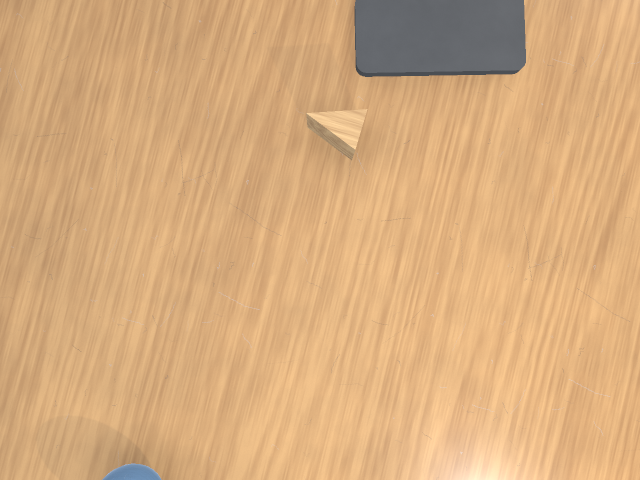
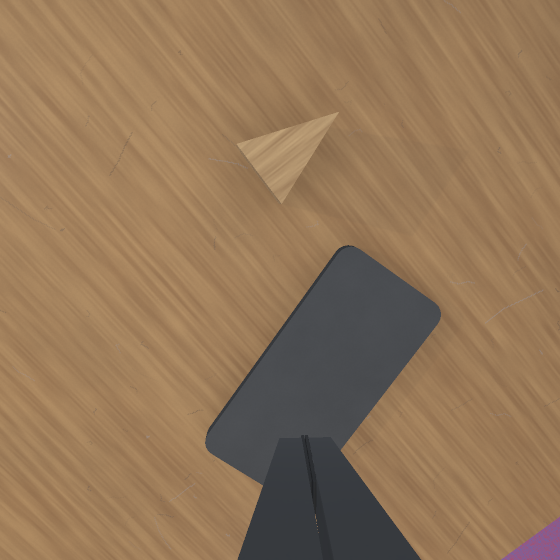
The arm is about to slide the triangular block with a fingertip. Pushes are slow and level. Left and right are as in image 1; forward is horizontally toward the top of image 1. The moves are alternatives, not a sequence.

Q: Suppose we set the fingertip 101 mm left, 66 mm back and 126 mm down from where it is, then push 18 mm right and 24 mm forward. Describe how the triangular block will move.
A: It slides, and turns clockwise by about 35° (seen from above).

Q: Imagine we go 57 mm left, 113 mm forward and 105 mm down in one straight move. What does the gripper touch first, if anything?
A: Nothing

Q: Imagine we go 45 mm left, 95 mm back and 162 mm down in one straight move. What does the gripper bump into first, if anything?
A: The table

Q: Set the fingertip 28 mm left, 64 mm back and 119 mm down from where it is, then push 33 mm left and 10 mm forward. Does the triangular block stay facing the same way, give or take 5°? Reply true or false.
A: true

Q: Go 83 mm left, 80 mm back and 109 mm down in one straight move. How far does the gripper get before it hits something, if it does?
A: All the way
